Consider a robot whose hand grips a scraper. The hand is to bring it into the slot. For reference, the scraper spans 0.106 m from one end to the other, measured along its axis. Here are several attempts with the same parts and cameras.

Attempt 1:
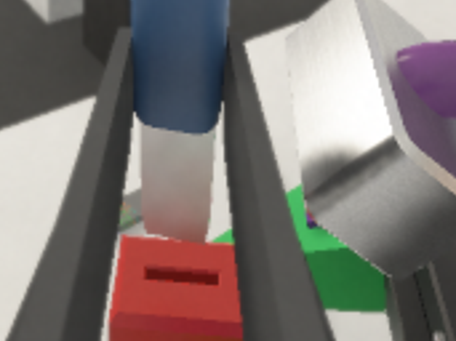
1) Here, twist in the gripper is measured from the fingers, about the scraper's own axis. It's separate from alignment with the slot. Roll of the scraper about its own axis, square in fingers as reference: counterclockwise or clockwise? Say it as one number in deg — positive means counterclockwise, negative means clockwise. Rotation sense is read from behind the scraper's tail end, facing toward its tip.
-9

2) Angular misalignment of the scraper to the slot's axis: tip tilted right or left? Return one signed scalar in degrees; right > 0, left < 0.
0

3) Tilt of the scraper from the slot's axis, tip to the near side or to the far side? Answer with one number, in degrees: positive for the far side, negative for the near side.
8

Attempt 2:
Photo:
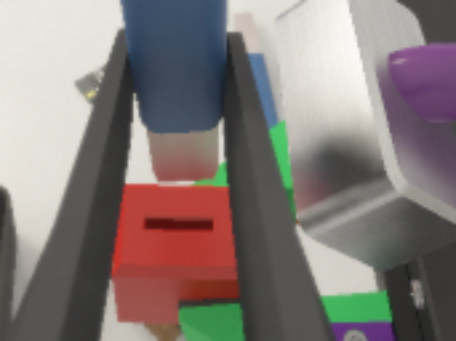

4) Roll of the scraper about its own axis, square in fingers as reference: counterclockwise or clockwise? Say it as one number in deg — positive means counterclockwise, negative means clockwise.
4

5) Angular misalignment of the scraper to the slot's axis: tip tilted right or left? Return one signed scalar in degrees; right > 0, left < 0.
2

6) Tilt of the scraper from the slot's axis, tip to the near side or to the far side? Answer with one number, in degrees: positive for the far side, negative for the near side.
9

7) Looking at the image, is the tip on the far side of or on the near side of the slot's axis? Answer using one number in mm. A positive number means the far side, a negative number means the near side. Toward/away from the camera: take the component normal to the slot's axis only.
4

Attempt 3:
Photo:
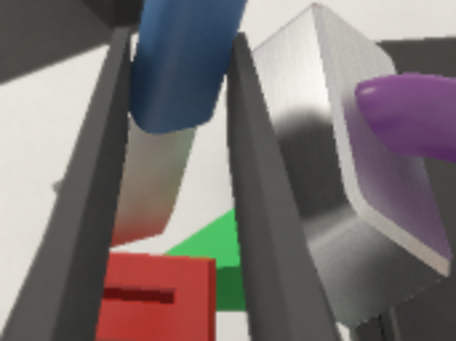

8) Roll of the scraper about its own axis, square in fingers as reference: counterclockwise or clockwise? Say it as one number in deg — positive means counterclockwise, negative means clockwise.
22

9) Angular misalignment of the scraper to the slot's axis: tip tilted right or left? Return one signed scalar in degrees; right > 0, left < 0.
-9

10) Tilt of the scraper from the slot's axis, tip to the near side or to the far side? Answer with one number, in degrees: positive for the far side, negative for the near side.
3

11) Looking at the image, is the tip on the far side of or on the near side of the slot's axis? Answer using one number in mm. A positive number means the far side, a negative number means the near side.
4

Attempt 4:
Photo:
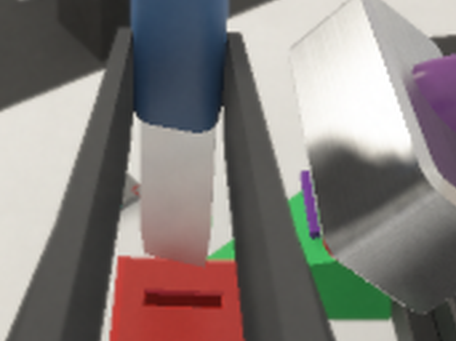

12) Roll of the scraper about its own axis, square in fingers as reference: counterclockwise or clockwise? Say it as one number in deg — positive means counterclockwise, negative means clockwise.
-11

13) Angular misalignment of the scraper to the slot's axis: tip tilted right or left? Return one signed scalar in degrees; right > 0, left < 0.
0

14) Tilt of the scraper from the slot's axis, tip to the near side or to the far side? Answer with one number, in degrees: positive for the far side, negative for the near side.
0

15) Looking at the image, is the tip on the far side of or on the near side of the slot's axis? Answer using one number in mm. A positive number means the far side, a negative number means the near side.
3

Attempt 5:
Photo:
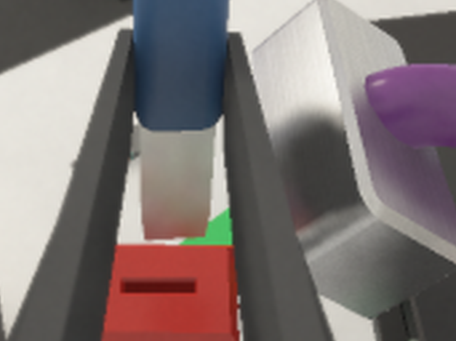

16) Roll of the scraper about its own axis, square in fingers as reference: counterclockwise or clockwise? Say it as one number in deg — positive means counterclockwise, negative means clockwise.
5

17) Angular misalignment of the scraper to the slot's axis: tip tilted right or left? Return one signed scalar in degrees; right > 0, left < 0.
-3

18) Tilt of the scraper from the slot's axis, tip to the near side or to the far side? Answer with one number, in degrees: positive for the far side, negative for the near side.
1

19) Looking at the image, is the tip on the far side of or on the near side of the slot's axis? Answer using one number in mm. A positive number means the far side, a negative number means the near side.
3

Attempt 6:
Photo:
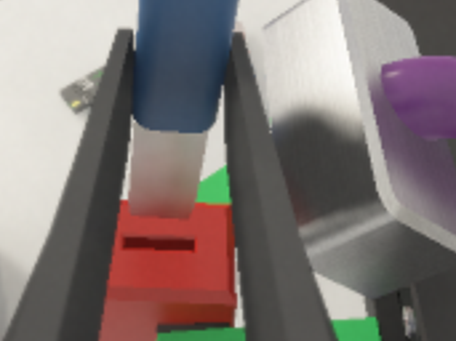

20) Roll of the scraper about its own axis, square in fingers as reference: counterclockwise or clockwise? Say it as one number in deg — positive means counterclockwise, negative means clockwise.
0

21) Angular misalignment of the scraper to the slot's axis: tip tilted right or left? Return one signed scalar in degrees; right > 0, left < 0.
-4

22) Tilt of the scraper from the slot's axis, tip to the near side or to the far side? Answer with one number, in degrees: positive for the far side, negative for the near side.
0

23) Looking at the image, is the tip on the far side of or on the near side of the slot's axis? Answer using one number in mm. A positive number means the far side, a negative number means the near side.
2

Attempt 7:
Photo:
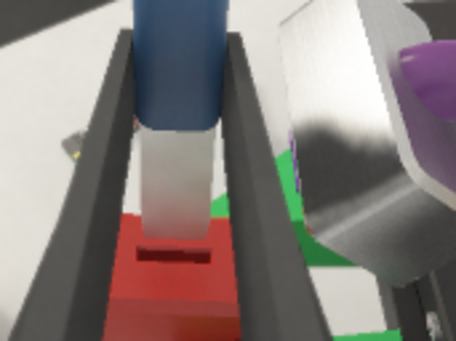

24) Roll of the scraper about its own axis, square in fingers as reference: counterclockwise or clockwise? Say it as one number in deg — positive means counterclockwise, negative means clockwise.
0

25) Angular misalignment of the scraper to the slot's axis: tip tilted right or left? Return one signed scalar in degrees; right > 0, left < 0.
0

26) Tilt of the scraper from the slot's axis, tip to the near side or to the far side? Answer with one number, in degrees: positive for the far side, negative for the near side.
0

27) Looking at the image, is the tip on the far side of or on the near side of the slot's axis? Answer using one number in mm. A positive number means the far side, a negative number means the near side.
0

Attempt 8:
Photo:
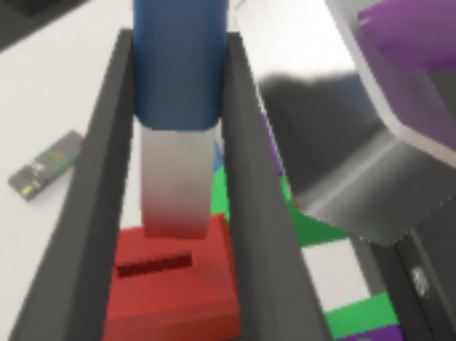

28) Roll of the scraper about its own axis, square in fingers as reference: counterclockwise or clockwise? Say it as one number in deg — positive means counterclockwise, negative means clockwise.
0

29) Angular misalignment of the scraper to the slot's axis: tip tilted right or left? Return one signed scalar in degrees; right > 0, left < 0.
-2

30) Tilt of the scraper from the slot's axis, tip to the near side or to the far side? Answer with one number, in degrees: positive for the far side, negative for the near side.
1

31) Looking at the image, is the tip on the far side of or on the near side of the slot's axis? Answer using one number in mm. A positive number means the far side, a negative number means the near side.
4
